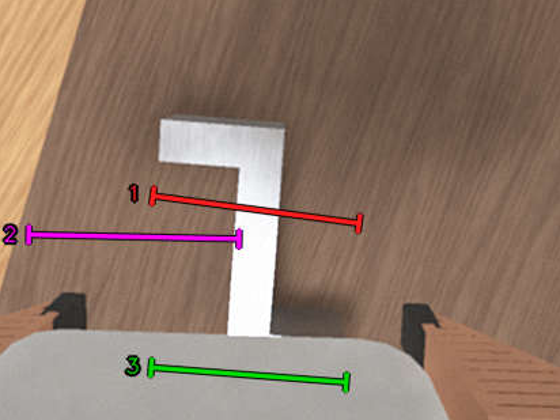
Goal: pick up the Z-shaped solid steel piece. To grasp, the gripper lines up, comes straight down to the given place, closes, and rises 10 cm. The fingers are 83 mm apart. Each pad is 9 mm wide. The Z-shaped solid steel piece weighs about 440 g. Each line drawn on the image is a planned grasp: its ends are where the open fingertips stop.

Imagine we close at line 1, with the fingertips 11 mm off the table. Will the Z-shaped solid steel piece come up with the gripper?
Yes.
